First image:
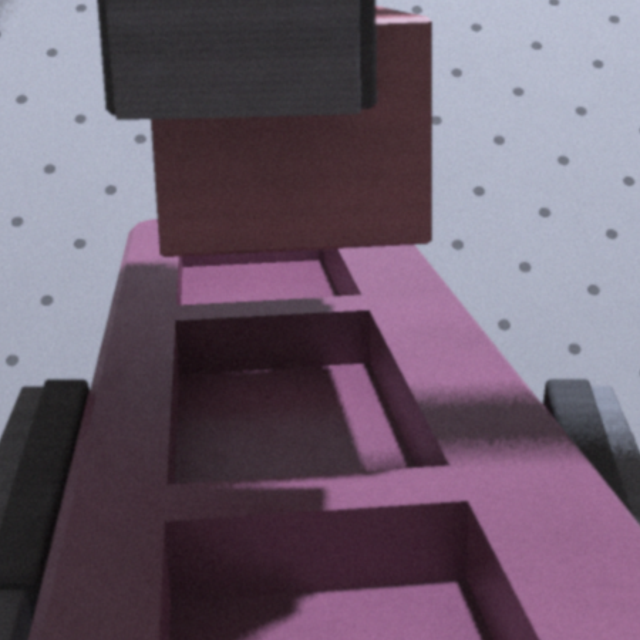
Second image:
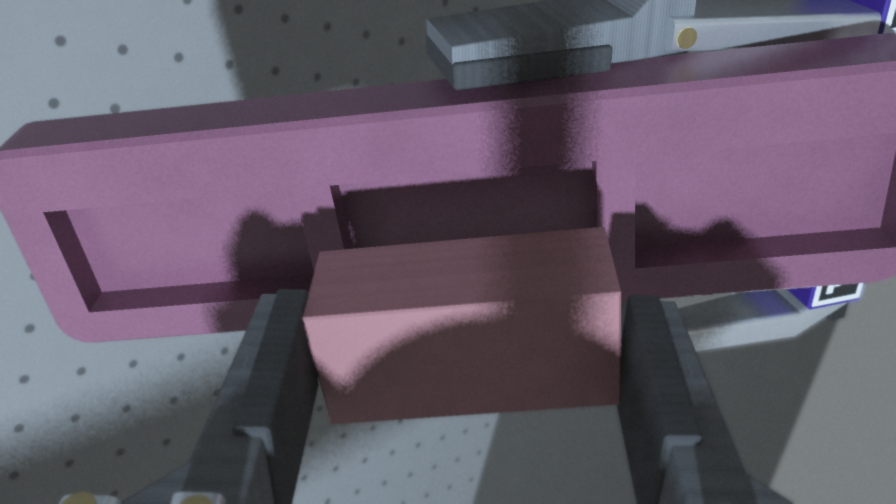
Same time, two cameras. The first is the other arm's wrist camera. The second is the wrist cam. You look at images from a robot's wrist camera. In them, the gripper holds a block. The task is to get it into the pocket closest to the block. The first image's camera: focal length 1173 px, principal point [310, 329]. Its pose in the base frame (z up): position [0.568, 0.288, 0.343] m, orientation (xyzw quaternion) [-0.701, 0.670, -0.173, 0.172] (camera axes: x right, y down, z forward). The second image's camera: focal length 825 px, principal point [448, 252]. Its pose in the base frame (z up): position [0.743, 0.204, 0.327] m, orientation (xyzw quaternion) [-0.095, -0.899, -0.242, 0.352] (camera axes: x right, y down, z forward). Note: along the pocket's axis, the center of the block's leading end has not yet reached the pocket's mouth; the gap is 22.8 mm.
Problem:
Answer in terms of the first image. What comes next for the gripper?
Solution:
It's lined up and straight, so guide it straight in.

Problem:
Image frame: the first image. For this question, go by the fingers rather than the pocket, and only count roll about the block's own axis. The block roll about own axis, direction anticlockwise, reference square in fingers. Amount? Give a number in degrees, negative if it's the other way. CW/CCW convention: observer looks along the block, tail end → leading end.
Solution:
7.0

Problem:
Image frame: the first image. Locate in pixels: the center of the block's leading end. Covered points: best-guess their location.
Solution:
[277, 197]

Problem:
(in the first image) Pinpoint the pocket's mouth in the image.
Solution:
[287, 380]

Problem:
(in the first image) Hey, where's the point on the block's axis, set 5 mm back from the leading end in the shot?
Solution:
[276, 155]

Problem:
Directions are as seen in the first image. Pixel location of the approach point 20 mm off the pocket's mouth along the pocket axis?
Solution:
[282, 220]

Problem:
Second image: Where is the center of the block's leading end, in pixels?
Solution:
[467, 292]

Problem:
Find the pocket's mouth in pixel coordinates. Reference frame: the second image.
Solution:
[468, 229]

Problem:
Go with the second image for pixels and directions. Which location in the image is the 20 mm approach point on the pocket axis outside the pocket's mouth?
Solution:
[467, 282]

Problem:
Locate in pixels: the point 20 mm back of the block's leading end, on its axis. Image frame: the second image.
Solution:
[466, 359]

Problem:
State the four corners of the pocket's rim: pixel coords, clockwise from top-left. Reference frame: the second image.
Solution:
[329, 185], [596, 160], [598, 271], [353, 291]

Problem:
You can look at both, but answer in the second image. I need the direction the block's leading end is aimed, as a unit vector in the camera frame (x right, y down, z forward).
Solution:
[0.02, -0.56, 0.83]

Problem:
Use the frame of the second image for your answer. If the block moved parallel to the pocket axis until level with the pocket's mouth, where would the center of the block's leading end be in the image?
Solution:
[468, 231]

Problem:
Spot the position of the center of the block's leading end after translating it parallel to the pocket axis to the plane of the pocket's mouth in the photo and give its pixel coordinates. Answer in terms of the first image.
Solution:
[284, 380]
